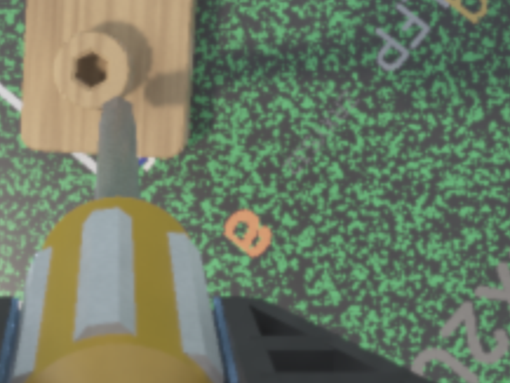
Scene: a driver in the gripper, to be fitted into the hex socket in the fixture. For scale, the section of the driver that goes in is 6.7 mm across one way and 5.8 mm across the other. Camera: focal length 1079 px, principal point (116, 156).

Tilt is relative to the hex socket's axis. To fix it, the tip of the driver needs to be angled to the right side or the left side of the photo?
It needs to be angled to the right side.

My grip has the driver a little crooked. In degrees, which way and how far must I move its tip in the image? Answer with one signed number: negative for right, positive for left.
-8°

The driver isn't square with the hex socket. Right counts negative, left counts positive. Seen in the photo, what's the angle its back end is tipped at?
-8°

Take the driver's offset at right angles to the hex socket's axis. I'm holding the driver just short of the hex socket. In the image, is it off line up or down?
down

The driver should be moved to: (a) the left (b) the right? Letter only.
a

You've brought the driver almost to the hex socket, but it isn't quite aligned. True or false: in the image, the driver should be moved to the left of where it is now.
True

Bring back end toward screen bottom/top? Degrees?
Toward screen top, 14°

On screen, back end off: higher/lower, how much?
Lower, 14°
